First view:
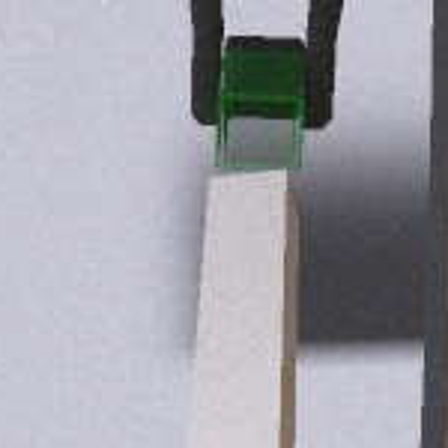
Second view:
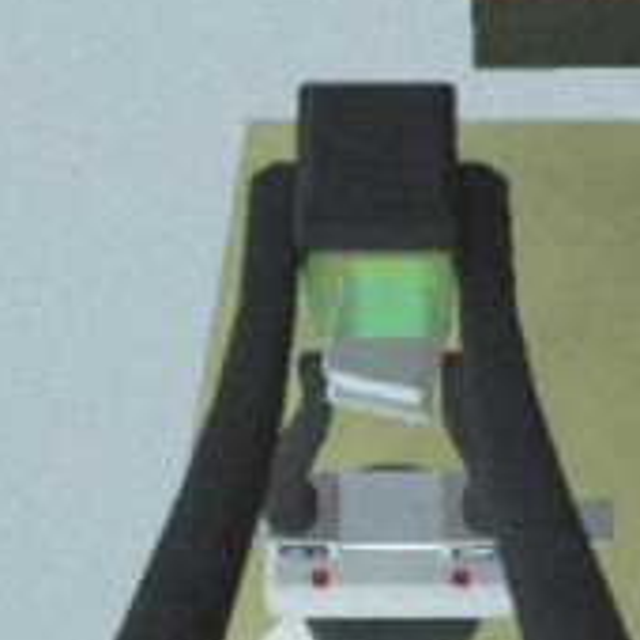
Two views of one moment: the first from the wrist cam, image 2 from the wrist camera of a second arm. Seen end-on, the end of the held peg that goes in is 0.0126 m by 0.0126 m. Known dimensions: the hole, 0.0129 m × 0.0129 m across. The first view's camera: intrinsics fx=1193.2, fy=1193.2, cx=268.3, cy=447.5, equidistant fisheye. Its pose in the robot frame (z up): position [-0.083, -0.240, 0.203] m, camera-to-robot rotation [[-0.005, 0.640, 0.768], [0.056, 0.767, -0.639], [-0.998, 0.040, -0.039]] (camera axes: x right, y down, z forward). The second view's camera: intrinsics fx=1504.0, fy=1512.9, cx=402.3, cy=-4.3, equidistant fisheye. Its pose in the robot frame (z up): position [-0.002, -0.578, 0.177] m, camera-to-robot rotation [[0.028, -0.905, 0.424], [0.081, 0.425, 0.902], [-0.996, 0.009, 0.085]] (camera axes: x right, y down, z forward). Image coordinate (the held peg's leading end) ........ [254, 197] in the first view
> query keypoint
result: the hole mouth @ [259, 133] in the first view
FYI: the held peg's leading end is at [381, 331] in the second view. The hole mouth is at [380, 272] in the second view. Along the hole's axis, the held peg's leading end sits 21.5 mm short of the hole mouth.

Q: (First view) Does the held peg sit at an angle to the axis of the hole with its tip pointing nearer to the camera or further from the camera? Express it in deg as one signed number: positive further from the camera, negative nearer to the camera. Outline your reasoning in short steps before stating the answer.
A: If it were straight, the held peg would be seen about 29° from end-on
It's seen about 47° from end-on
Its rear end leans 47 - 29 = 18° further from the camera, so its tip points nearer to the camera
Answer: -18
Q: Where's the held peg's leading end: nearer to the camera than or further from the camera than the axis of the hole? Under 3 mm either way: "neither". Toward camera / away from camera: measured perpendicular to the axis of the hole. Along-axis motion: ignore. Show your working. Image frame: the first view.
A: The first view: tip at [254, 197], hole at [259, 133]
The second view: tip at [381, 331], hole at [380, 272]
Let g be the gap along the axis, d the offset away from the first view's camera, and s the offset to the right in the first view
s ≈ -0.2 mm
In the first view it looks 10.8 mm out along the axis: 0.44 g + 0.9 d = 10.8
In the second view it looks 7.3 mm out along the axis: 0.4 g - 0.91 d + 0.01 s = 7.3
Solving: g = 21.6 mm, d = 1.5 mm
Answer: neither
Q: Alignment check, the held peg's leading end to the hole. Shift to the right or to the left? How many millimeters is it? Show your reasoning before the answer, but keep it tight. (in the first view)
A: Tip at [254, 197], hole at [259, 133]
Gap along the axis ≈ 21.5 mm
Pushed straight in, it lands at [258, 140]
Its miss has a component of 1.0 px to the left
Scale that way ≈ 5.58 px/mm
Offset = 1.0 / 5.58 = 0.2 mm
Answer: 0.2 mm right
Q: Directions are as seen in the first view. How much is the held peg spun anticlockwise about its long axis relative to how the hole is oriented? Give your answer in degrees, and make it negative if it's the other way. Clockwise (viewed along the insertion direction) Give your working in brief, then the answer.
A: Across its tip, its midline runs from [220, 201] to [290, 194]
Matched to the hole, that would run from [219, 196] to [290, 199]
So it's rolled about 12° anticlockwise
Answer: 12
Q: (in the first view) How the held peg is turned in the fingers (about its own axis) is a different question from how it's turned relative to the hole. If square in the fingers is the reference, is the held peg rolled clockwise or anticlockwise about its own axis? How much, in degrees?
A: 12° anticlockwise
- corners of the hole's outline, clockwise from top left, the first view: [224, 99], [297, 102], [294, 166], [223, 163]
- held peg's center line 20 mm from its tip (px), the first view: [250, 291]
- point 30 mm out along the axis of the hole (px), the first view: [254, 215]
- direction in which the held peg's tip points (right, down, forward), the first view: [0.03, -0.85, 0.52]
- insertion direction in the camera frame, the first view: [0.02, -0.66, 0.75]
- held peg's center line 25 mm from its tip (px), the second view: [384, 343]
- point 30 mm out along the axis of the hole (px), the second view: [383, 366]
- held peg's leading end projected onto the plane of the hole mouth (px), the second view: [378, 260]
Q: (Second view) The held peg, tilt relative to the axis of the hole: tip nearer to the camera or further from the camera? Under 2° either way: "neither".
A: nearer
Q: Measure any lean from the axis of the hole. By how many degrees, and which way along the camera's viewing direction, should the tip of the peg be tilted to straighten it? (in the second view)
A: 18° away from the camera
